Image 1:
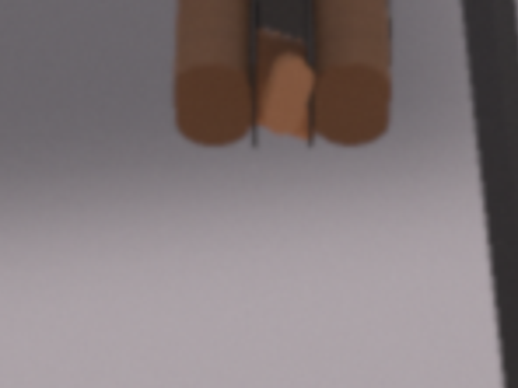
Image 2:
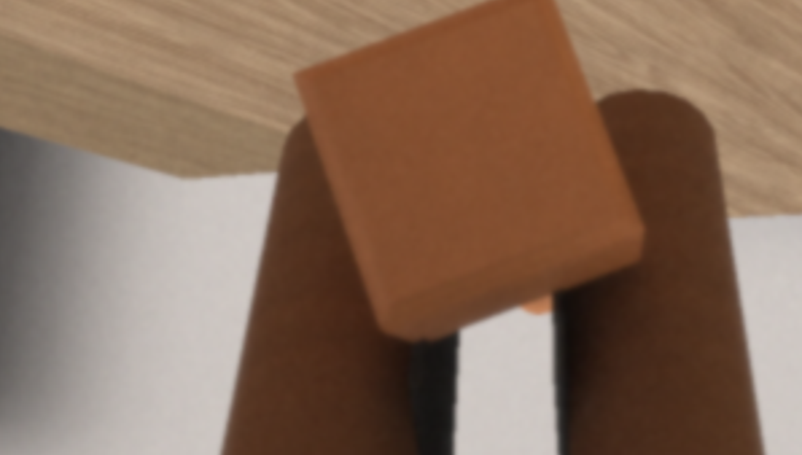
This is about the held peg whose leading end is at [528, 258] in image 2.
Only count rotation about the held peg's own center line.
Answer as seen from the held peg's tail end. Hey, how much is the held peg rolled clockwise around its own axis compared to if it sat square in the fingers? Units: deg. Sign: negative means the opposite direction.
-18.5
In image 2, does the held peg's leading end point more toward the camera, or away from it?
away
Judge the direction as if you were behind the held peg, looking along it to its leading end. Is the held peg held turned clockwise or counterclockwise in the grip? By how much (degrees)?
counterclockwise, 18.5°
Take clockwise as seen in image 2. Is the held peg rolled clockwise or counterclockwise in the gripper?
counterclockwise
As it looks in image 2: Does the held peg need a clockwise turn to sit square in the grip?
yes
